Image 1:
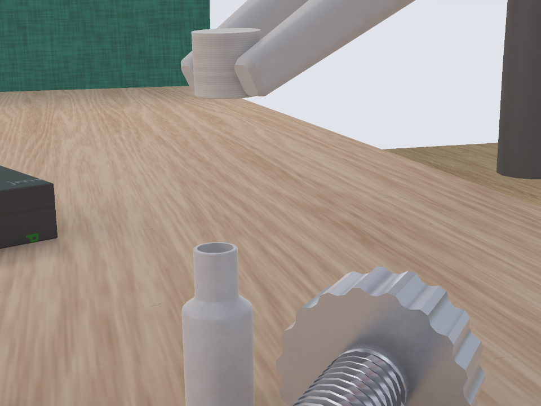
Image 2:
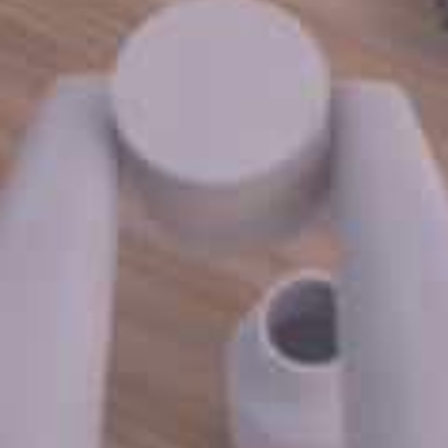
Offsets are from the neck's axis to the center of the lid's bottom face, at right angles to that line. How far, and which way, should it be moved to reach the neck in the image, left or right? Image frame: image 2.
7.9 mm right
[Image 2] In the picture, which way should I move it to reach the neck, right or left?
right
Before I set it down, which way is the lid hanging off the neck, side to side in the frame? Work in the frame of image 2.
Left
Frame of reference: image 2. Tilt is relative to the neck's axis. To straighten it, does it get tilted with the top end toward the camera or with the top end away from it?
Top toward
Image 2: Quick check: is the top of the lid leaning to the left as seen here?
Yes.
